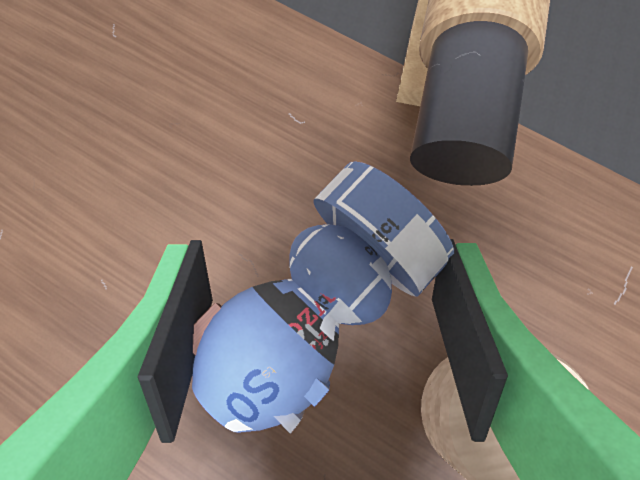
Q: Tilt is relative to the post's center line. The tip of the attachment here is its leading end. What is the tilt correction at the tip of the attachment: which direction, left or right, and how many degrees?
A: Left, 30°
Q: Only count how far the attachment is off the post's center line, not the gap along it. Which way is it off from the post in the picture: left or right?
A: Left
